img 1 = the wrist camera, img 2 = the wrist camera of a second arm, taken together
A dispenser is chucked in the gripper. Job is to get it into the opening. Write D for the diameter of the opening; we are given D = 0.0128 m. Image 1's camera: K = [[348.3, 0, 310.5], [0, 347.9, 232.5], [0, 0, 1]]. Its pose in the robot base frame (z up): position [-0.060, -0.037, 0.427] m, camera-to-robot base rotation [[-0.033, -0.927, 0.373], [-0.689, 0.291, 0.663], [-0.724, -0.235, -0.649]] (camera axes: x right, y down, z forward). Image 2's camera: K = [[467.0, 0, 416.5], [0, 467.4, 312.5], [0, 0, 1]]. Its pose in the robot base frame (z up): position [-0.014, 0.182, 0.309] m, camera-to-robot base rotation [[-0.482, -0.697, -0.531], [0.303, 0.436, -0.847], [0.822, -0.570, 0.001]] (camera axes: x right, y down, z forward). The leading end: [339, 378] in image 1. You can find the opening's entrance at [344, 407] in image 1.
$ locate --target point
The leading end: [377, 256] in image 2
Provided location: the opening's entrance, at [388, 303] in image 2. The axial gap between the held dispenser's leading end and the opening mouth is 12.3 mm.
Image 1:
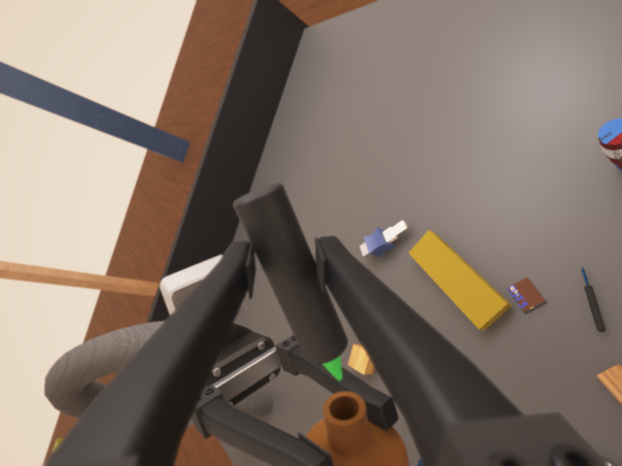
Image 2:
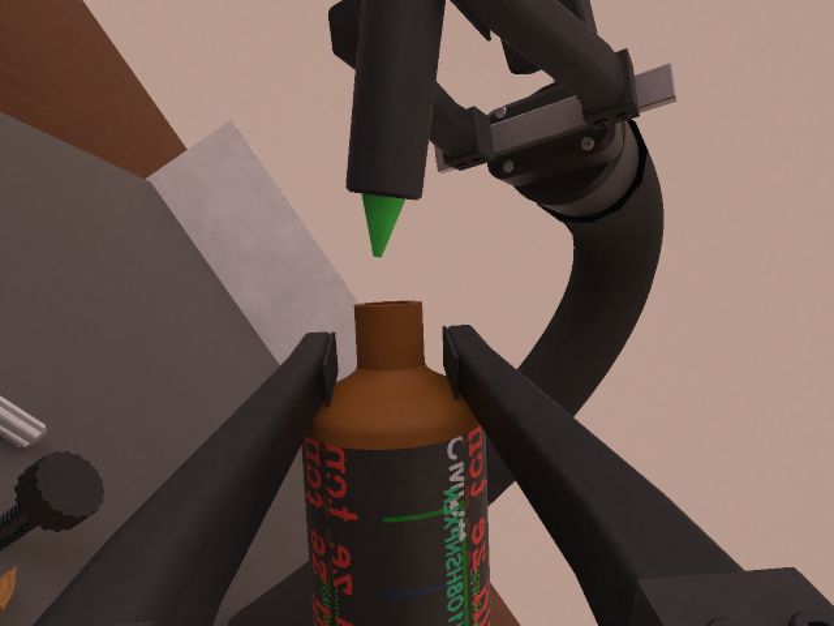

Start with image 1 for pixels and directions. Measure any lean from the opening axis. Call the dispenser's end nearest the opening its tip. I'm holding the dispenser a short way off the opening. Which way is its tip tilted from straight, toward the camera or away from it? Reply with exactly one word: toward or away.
toward
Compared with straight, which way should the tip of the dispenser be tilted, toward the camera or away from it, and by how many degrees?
Away from the camera, 2°
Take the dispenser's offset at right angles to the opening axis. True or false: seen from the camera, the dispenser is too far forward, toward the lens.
False
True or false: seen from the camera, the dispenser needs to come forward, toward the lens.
True
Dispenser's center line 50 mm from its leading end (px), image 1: [294, 276]
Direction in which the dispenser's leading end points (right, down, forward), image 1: [0.37, 0.89, 0.26]
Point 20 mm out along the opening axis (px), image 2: [384, 227]
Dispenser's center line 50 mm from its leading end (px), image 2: [399, 43]
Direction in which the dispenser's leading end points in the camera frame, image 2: [-0.12, 0.96, 0.24]
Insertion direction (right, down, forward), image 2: [0.04, 1.00, 0.09]
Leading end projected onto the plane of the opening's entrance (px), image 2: [379, 304]
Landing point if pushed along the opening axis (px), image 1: [343, 401]
